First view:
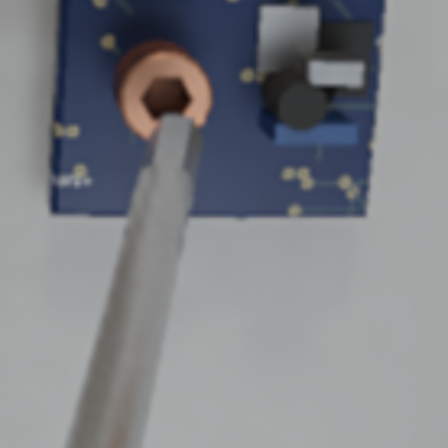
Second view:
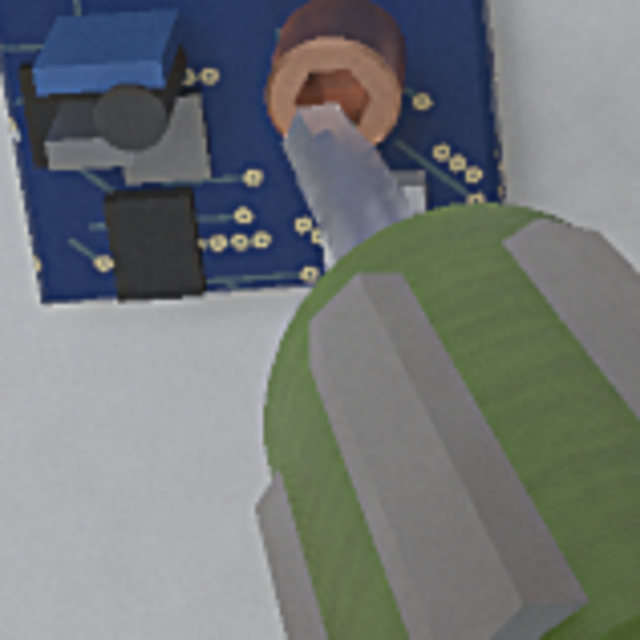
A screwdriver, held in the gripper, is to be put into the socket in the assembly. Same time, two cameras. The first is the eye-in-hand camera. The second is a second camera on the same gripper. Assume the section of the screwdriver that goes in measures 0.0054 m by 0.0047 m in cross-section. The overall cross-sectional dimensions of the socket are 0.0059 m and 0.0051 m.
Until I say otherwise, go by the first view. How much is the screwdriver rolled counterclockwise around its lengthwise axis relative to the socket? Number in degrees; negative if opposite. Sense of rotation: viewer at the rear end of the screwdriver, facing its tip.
0

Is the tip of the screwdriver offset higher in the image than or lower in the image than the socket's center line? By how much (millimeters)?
lower, 1.7 mm

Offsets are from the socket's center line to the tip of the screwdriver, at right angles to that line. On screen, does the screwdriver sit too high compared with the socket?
No

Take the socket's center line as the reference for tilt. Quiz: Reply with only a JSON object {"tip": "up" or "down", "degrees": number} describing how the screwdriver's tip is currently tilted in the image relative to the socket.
{"tip": "up", "degrees": 16}

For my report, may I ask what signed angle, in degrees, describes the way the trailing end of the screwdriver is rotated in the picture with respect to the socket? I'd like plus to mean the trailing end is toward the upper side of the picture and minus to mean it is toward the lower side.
-16°

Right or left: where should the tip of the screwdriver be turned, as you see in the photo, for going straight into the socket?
left

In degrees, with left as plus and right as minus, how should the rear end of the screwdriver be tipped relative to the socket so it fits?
-15°
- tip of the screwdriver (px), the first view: [177, 134]
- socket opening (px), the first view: [166, 99]
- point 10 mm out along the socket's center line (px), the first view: [182, 122]
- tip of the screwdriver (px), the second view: [320, 137]
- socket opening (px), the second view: [332, 100]
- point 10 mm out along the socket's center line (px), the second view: [318, 169]
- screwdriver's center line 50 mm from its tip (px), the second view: [436, 343]
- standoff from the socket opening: 8.4 mm
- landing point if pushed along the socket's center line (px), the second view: [332, 80]
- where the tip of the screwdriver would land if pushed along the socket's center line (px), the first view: [164, 114]
